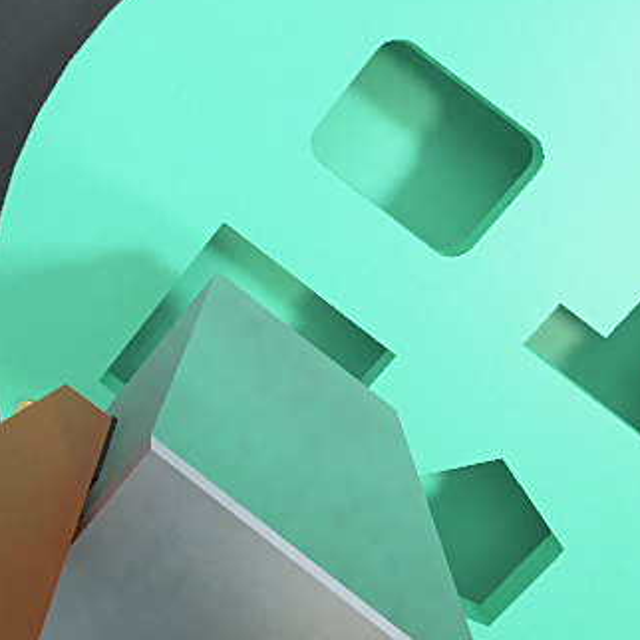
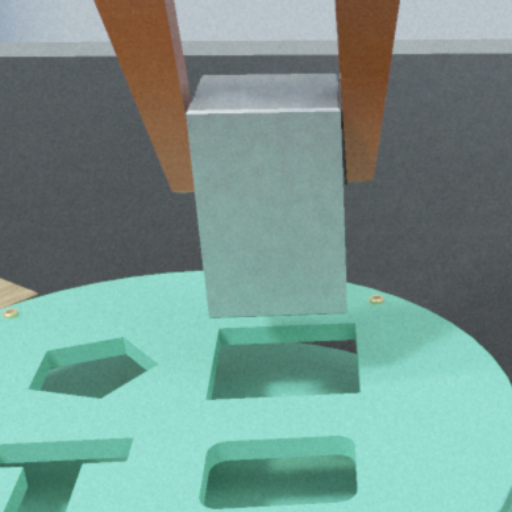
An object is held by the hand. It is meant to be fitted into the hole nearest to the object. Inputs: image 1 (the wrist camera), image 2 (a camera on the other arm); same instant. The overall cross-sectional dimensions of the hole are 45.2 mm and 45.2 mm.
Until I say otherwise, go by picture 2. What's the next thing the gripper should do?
It's lined up and straight, so push it straight in.
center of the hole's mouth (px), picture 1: (243, 368)
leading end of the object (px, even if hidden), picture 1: (237, 420)
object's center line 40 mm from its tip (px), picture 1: (213, 577)
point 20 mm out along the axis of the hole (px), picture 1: (236, 412)
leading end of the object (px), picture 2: (280, 287)
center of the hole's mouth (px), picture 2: (285, 358)
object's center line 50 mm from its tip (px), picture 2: (269, 122)
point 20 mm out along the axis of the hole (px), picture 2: (281, 301)
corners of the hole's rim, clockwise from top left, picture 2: (218, 328), (355, 322), (361, 393), (205, 400)
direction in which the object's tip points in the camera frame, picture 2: [-0.01, 0.87, 0.49]
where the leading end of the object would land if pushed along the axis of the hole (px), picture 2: (286, 360)
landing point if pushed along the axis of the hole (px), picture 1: (246, 364)
